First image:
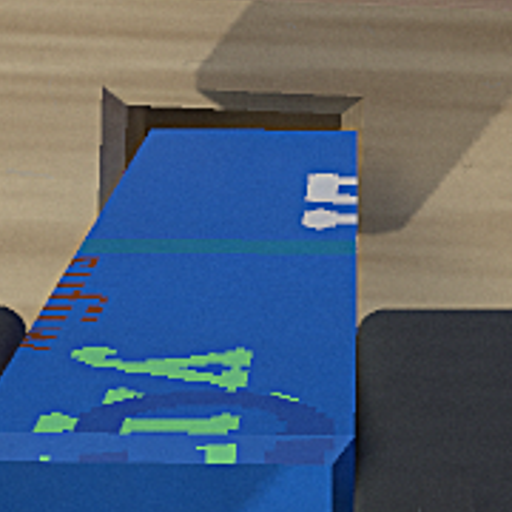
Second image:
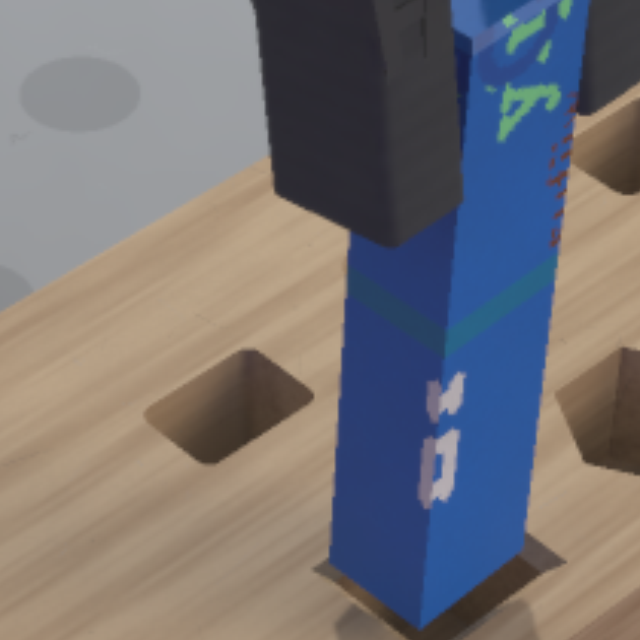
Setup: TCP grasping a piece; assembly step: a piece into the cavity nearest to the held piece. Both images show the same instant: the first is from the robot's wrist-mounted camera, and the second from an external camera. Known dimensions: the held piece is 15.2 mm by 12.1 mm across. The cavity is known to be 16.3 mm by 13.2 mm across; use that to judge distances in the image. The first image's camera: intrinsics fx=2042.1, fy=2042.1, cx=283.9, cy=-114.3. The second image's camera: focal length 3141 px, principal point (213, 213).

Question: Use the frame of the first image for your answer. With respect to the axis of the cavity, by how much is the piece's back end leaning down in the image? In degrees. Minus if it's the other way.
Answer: -1

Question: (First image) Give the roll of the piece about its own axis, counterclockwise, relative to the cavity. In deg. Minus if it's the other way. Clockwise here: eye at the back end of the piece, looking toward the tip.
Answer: 2
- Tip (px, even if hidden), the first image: (254, 208)
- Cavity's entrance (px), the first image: (229, 200)
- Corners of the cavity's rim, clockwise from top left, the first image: (124, 108), (340, 118), (334, 291), (118, 281)
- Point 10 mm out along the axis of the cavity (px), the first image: (220, 231)
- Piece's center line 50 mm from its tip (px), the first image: (202, 416)
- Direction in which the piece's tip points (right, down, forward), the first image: [0.04, -0.05, 1.00]
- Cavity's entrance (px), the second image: (439, 566)
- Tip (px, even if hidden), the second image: (425, 562)
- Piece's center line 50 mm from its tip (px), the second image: (460, 179)
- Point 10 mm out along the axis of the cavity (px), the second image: (445, 495)
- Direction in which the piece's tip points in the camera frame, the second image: [-0.02, 0.75, 0.66]
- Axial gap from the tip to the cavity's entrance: 1.9 mm
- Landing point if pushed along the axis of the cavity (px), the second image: (424, 575)
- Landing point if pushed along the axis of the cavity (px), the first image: (255, 203)
